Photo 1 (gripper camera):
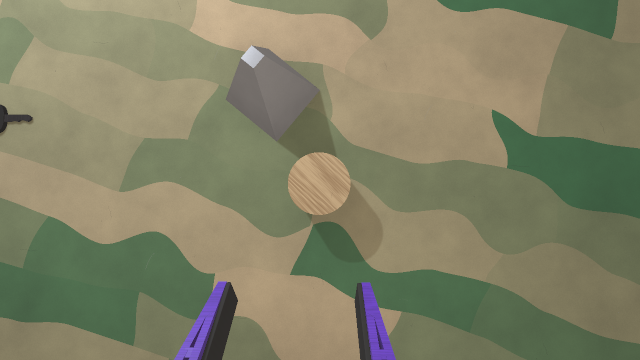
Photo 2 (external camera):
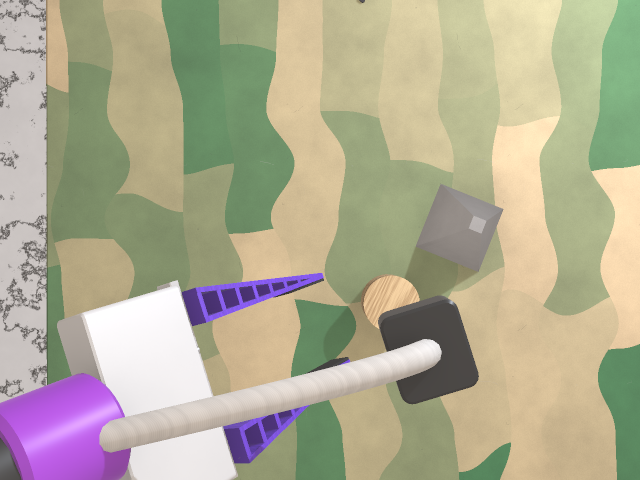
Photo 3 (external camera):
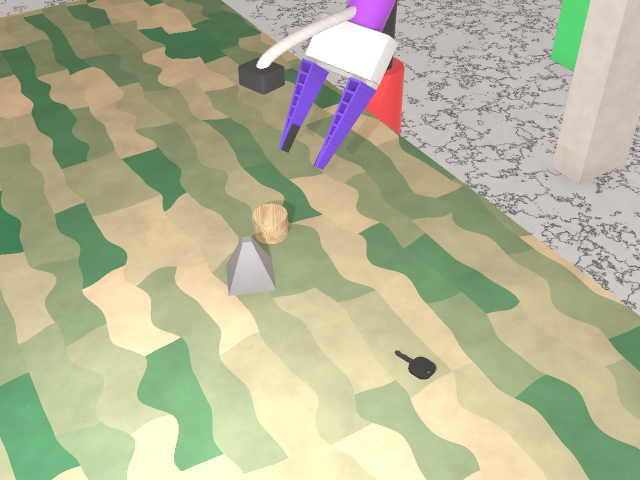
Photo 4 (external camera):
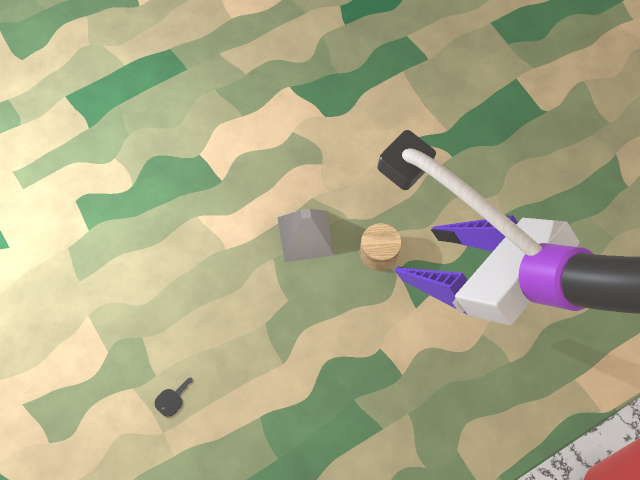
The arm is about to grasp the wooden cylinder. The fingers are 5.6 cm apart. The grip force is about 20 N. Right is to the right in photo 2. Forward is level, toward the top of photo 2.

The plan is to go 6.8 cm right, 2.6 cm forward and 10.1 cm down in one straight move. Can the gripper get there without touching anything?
No.
